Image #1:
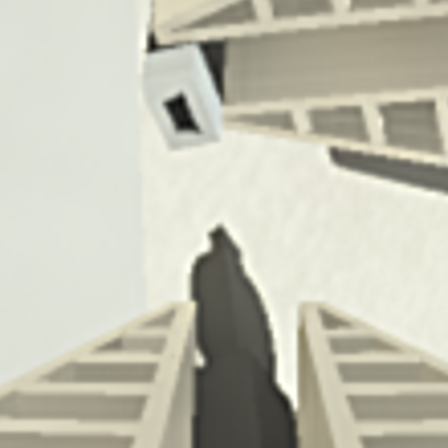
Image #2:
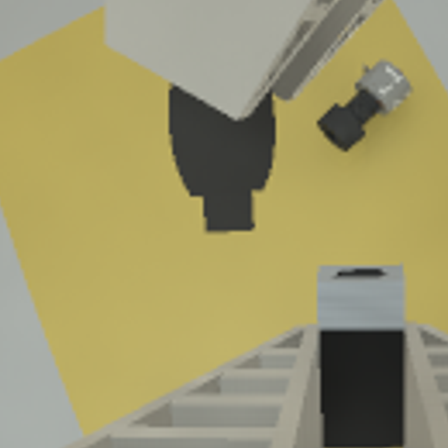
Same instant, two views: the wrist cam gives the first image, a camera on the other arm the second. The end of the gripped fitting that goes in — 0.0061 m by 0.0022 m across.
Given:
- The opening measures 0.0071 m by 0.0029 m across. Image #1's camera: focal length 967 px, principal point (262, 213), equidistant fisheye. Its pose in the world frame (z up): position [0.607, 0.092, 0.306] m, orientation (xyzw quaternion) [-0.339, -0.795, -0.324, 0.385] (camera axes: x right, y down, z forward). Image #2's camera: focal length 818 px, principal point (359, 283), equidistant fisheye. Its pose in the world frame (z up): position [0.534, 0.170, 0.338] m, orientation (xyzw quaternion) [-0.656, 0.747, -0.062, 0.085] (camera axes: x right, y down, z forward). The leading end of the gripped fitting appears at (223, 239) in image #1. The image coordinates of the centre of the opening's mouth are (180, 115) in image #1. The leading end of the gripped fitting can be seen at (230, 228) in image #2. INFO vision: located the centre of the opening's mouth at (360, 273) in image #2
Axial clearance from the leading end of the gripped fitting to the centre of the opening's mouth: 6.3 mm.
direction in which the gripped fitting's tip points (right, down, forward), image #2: [0.01, 0.90, 0.44]

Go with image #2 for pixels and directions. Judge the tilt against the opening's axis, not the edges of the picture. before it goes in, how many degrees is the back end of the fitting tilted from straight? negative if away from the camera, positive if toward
+7°

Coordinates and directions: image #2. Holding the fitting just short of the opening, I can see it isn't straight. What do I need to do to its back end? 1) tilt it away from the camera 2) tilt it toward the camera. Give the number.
1
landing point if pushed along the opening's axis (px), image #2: (233, 276)
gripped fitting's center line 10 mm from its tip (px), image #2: (224, 151)
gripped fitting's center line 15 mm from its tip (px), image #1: (234, 332)
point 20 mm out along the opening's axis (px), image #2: (358, 114)

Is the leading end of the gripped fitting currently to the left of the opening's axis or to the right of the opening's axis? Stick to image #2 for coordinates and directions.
left

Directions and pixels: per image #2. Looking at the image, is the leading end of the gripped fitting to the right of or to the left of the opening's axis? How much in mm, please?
16.1 mm left
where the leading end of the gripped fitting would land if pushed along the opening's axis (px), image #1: (225, 203)
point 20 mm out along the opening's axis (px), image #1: (168, 241)

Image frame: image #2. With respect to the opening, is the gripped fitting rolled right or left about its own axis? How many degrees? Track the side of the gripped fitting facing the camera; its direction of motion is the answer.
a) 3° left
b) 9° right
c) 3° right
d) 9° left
b

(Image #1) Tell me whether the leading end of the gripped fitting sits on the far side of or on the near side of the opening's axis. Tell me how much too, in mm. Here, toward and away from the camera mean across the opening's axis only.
14.8 mm to the far side

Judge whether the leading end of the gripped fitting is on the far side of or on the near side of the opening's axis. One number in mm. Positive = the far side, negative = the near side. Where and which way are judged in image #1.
14.8
